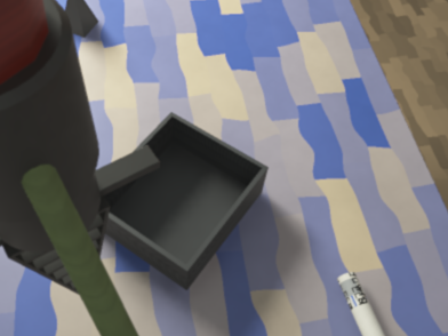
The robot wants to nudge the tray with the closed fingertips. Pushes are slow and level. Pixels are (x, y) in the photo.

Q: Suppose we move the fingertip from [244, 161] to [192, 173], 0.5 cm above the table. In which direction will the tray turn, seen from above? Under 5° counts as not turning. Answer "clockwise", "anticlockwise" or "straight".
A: anticlockwise
